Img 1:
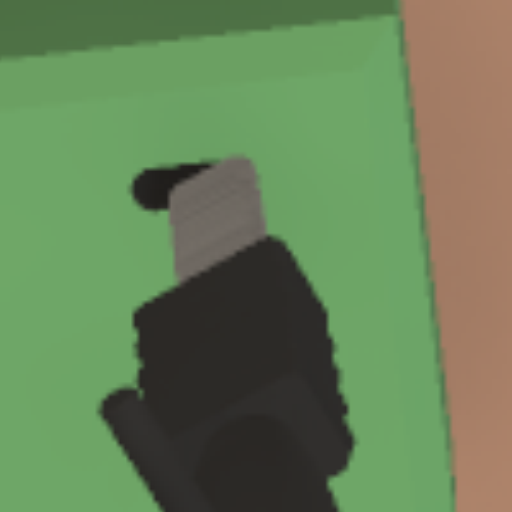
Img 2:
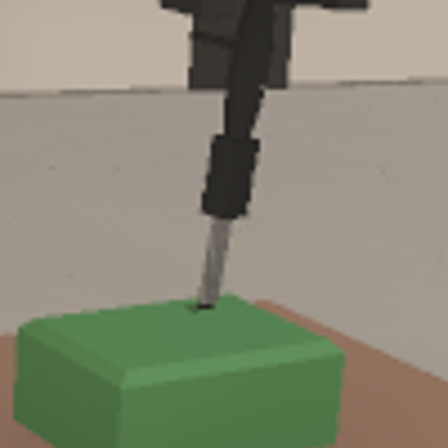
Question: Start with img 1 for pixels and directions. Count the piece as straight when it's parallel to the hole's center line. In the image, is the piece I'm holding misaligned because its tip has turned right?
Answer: No
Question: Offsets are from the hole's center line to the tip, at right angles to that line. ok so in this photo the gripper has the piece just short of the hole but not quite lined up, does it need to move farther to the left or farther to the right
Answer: farther to the left
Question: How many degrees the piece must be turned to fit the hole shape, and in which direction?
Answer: 22° clockwise
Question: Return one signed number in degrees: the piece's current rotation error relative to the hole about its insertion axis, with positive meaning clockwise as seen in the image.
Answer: -22
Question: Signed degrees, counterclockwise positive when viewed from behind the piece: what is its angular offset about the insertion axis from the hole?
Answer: +22
